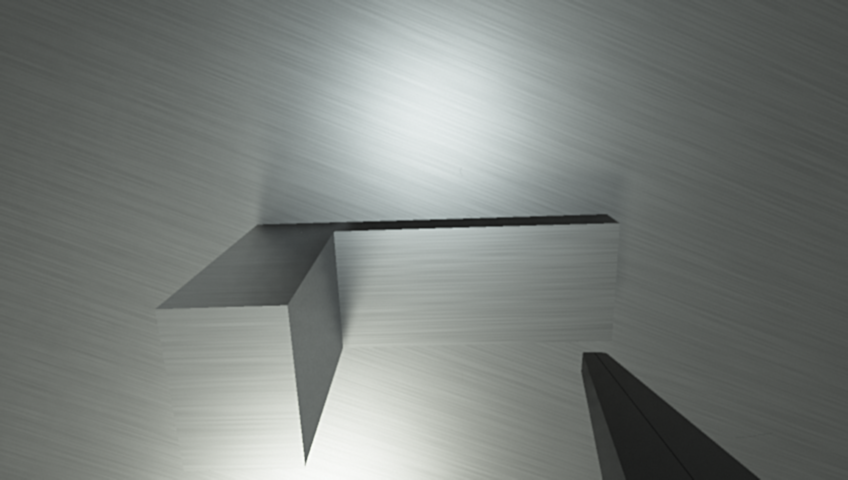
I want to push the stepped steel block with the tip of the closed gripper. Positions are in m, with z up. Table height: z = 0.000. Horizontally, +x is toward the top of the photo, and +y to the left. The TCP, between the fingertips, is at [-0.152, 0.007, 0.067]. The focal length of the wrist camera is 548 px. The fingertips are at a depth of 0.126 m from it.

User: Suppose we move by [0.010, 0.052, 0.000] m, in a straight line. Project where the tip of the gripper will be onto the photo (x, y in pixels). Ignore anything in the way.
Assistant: [362, 318]

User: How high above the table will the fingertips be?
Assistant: 0.067 m

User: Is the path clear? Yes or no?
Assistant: Yes

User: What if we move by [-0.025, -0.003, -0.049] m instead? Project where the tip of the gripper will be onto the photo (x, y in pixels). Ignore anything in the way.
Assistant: [551, 354]

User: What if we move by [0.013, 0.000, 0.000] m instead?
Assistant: [596, 305]

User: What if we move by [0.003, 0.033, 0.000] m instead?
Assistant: [449, 347]

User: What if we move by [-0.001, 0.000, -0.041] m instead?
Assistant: [551, 297]

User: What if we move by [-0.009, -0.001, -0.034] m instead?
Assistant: [559, 332]

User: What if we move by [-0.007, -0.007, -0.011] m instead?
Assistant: [603, 363]
